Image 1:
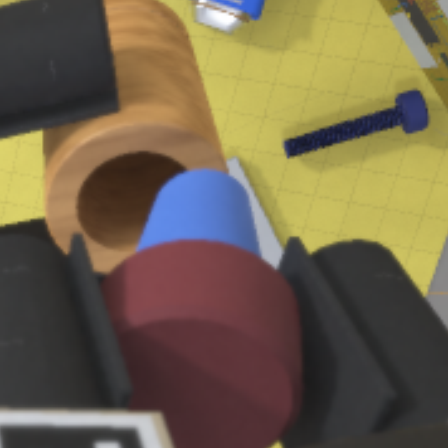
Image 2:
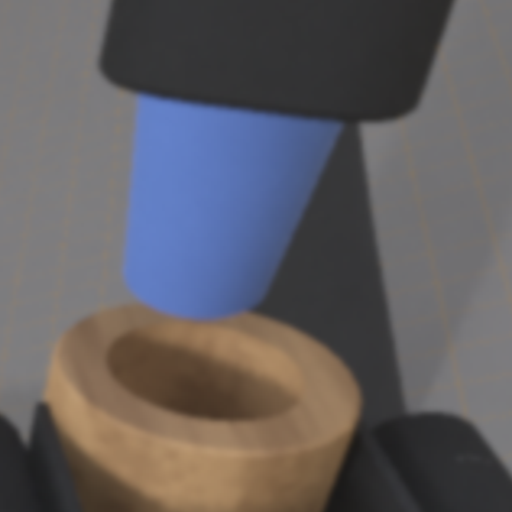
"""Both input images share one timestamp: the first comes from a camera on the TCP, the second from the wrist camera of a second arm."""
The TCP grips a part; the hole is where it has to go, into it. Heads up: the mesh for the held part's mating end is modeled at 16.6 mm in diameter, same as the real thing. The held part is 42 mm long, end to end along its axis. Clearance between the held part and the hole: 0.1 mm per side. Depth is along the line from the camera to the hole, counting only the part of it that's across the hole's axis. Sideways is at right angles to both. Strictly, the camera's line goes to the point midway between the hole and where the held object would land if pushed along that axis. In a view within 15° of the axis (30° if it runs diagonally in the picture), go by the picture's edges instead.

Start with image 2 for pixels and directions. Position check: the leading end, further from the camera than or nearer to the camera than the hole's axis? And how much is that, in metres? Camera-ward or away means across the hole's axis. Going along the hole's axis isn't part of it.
0.0079 m further
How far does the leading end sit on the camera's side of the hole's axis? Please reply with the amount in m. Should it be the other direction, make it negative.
-0.0079
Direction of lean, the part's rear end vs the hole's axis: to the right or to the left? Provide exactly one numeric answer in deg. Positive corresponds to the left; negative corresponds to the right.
0
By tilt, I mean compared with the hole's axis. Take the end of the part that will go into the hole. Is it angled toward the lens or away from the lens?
Away from the lens
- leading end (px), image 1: (201, 209)
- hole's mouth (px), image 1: (135, 203)
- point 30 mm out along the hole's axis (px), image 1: (154, 328)
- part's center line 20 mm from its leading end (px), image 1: (194, 288)
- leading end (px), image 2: (194, 276)
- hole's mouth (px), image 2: (204, 369)
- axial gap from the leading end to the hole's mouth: 0.0047 m
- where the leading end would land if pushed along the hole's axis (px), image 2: (182, 322)
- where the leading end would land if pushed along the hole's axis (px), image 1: (197, 192)
